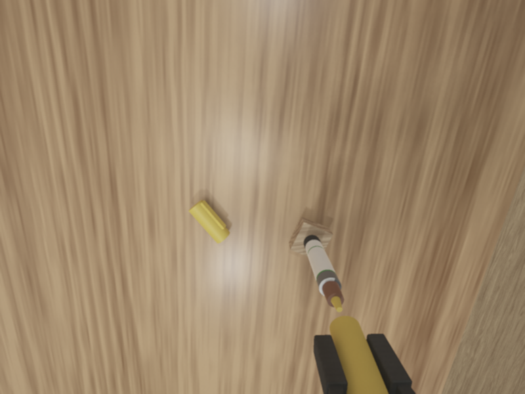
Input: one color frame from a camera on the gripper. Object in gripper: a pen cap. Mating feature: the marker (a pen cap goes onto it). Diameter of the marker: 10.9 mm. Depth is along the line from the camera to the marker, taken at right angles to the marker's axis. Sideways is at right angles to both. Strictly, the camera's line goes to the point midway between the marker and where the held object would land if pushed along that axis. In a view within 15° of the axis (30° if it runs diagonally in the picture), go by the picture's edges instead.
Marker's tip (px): [339, 309]
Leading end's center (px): [344, 327]
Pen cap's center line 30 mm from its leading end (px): [365, 389]
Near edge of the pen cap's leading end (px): [339, 316]
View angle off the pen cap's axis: 45°
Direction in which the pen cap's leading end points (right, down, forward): [0.06, -0.28, 0.96]
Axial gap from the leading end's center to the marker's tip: 15 mm
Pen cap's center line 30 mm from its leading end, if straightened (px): [369, 389]
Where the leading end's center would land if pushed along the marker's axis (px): [336, 307]
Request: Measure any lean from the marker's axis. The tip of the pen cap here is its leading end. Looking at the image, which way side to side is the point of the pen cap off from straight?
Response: Right
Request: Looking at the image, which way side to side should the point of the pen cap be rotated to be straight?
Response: Left
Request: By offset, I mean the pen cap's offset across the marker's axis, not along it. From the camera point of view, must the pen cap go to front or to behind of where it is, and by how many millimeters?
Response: To behind, 2 mm
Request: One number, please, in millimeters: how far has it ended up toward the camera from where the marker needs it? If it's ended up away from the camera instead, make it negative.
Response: +2 mm
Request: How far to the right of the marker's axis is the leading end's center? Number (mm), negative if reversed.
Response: -1
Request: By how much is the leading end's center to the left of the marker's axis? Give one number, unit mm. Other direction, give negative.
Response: 1
